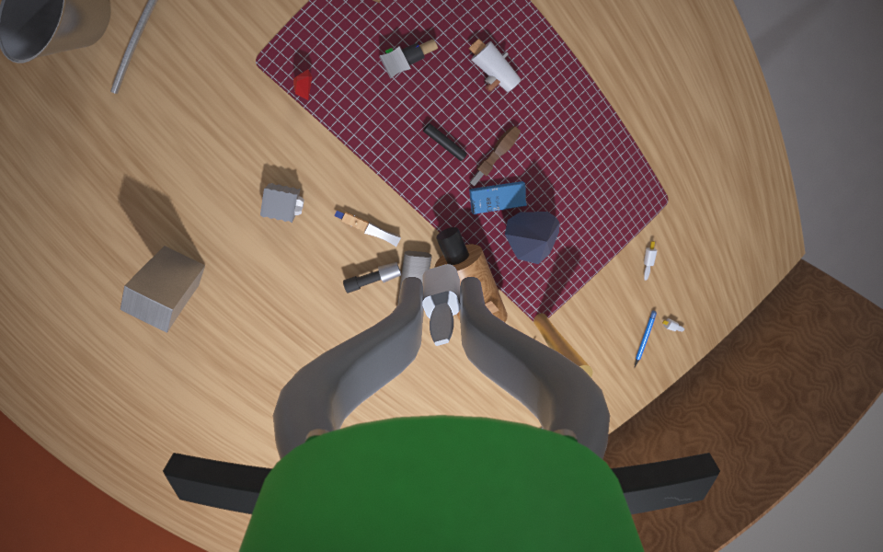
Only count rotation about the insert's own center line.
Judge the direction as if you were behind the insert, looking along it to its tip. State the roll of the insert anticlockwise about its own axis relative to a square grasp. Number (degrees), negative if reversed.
18.3
